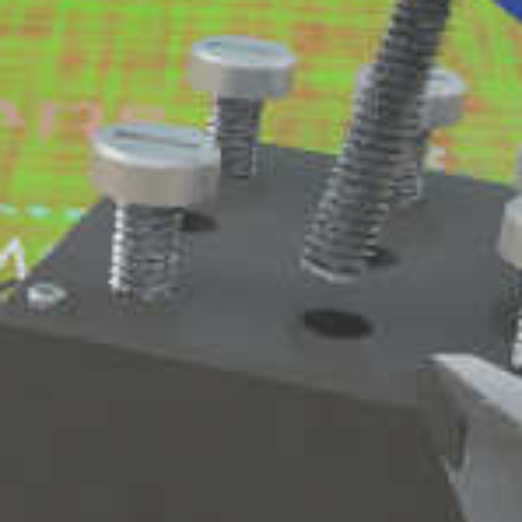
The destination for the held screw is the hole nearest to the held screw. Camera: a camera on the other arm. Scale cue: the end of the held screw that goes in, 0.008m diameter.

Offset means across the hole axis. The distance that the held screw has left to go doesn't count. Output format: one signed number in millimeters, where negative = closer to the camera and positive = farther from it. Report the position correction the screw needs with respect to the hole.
-2.2
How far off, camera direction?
2.2 mm too far from the camera.
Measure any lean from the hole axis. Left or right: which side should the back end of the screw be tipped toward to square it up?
Left
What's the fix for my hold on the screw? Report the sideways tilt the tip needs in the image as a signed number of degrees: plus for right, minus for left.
10.3°
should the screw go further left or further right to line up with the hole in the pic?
further right
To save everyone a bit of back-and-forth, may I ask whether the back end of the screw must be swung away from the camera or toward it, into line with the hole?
Toward
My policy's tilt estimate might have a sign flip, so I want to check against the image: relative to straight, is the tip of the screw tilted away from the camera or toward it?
The tip is tilted toward the camera.
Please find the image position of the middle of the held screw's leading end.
[330, 273]
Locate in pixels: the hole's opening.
[337, 323]
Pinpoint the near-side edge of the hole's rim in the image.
[335, 337]
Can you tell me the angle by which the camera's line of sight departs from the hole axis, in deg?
66.8 deg
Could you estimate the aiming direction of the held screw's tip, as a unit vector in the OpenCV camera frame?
[-0.28, 0.93, 0.25]
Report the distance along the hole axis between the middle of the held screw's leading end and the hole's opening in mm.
5.2 mm
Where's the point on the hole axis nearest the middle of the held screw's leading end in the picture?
[343, 282]
